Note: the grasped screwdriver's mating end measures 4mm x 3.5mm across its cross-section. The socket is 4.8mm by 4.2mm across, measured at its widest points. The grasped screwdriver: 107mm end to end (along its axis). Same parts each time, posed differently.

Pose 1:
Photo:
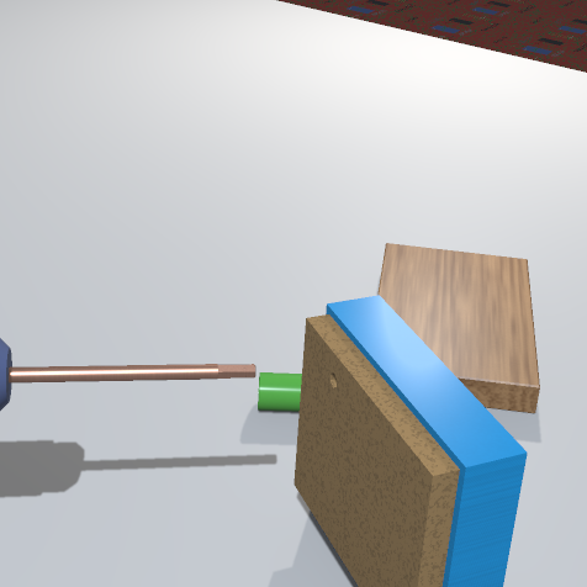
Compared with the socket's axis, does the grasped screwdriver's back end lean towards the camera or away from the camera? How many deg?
away, 12.5 degrees

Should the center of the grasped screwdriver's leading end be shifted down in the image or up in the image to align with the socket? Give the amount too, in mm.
down, 6 mm
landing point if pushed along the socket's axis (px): [335, 356]

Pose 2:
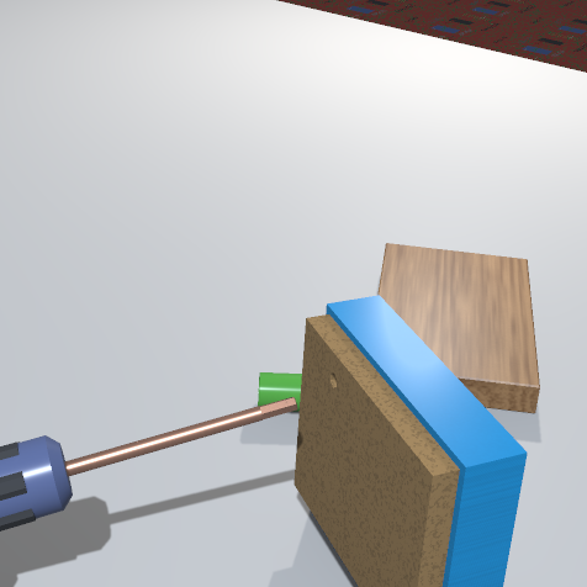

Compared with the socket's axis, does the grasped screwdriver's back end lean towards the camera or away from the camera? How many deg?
away, 11.1 degrees

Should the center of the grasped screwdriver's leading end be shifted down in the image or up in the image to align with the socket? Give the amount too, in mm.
up, 4 mm
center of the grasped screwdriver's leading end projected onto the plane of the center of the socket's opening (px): [332, 395]

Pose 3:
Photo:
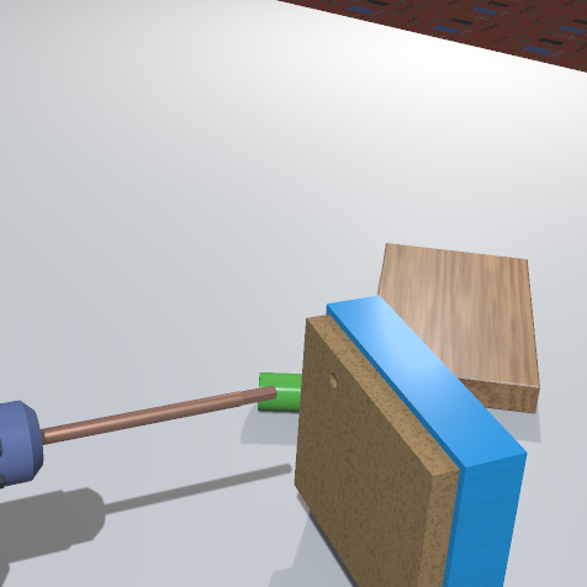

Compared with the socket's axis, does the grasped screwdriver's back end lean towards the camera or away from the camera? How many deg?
0.0 degrees

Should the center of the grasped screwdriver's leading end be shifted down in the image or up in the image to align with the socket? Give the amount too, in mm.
0 mm
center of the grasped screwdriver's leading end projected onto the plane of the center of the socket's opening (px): [333, 380]

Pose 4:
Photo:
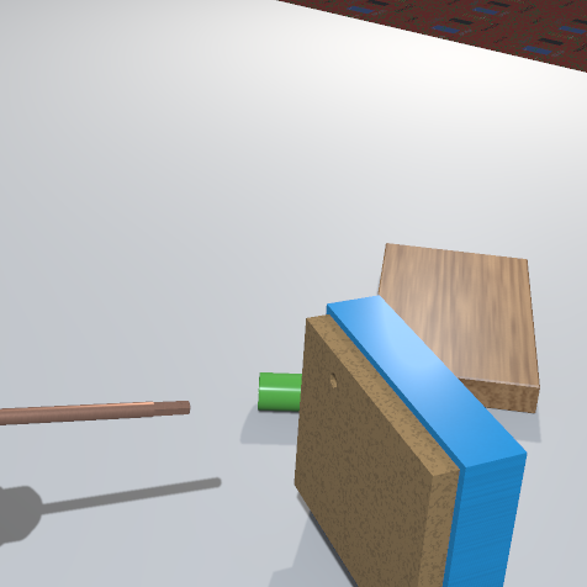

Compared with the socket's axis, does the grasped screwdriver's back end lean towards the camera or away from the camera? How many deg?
towards, 8.3 degrees

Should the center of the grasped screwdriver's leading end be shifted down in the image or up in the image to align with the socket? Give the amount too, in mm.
0 mm
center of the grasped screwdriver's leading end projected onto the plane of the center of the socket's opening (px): [331, 379]

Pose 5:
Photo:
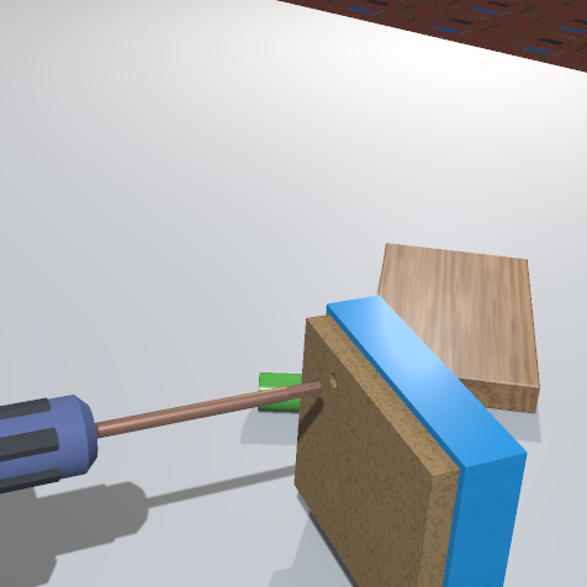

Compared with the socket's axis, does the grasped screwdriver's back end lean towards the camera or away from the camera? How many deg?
0.0 degrees

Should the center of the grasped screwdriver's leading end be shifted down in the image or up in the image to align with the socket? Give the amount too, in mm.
up, 1 mm
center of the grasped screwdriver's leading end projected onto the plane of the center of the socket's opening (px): [335, 384]

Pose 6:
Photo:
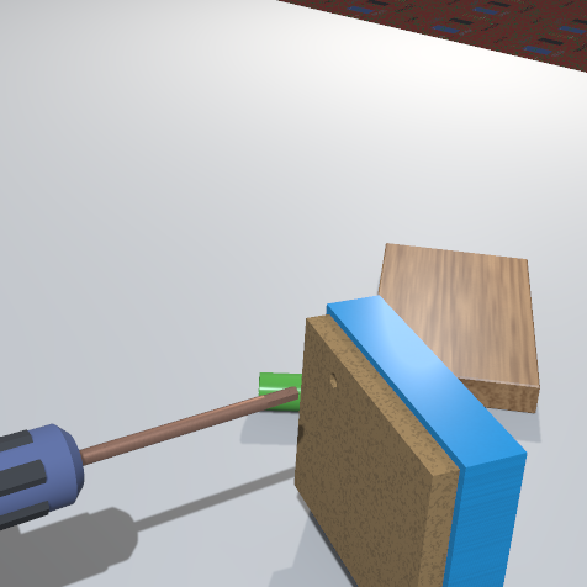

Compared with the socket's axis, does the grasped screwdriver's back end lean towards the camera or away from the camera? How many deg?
towards, 6.6 degrees

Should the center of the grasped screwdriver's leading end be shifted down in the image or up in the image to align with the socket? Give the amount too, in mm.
up, 1 mm
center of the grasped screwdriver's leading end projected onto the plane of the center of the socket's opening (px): [335, 384]

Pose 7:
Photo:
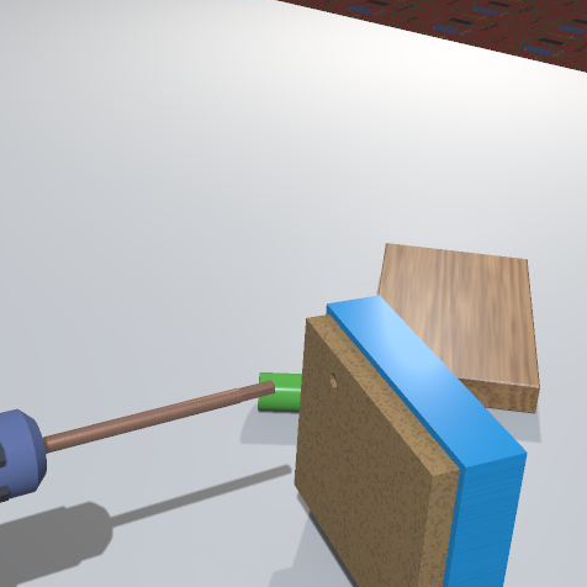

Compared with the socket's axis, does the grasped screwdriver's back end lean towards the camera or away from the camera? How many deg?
towards, 5.0 degrees

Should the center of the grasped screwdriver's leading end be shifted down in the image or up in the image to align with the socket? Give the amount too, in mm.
down, 1 mm
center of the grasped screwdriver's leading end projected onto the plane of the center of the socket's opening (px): [339, 374]

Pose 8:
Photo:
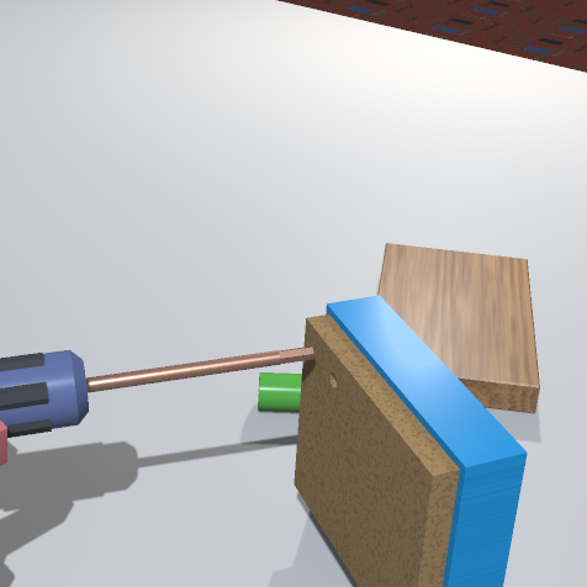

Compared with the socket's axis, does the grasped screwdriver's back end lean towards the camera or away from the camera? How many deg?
away, 7.9 degrees

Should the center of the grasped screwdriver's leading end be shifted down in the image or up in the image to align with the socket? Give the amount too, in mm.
down, 9 mm
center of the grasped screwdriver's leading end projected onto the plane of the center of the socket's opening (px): [319, 351]
